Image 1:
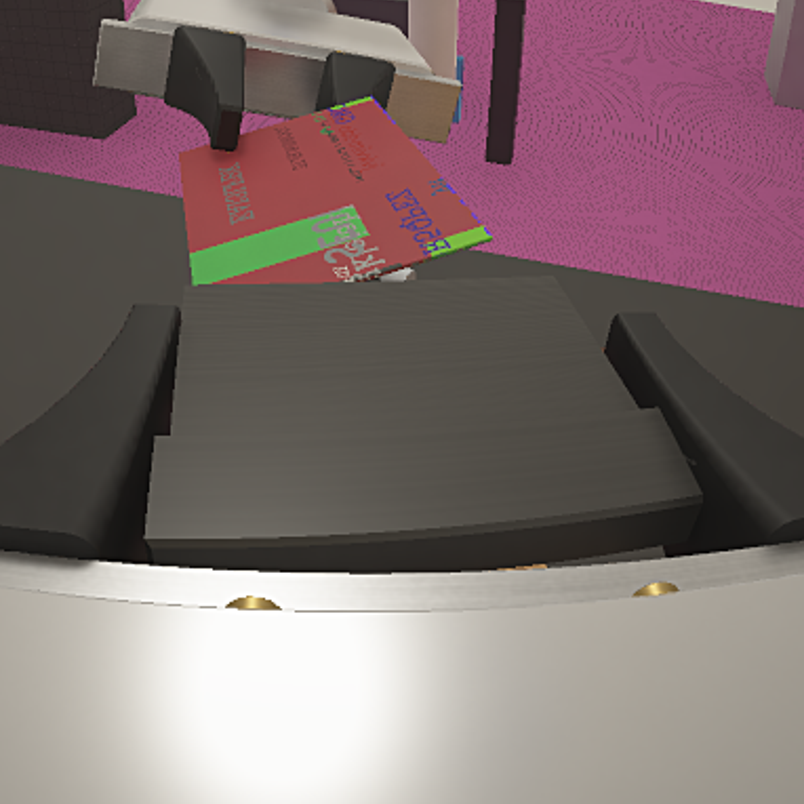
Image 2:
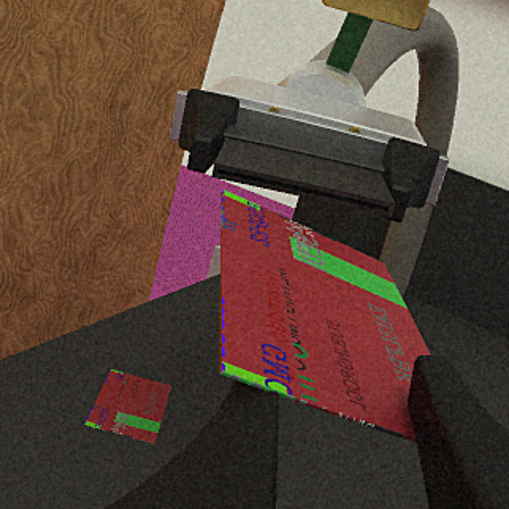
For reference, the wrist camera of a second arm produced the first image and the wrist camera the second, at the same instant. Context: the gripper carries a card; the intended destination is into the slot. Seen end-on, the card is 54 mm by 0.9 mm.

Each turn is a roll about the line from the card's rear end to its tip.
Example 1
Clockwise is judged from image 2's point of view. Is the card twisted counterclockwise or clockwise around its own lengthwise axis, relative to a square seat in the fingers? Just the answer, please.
clockwise
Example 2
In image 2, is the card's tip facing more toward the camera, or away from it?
away
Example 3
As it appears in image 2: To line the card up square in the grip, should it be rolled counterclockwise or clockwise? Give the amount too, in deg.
counterclockwise, 25°
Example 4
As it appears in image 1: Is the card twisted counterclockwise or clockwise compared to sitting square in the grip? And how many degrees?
counterclockwise, 25°
